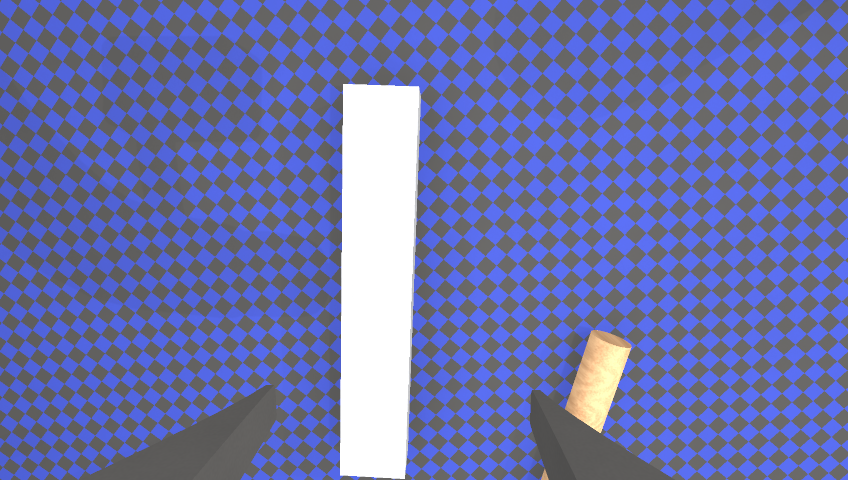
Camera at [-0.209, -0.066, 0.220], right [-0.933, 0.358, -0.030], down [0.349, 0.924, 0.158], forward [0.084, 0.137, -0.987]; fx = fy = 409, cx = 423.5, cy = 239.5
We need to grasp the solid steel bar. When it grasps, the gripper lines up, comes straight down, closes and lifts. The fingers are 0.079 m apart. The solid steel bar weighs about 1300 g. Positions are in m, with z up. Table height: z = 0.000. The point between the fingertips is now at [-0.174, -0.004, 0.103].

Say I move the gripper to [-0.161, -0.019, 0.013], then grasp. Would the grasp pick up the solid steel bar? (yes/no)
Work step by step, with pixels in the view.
Open fingertips: [308, 290] and [458, 292]
Their height above the table: 0.013 m
Way in: clear.
The fingers overlap it by 0.012 m from their tips.
Width at the pads: 0.035 m
Once gripped, the pads press on it head-on.
Weight: about 1300 g
Center of mass: [379, 289], 0.001 m horizontally from the middle of where it's gripped
The pads can hold that.
Answer: yes
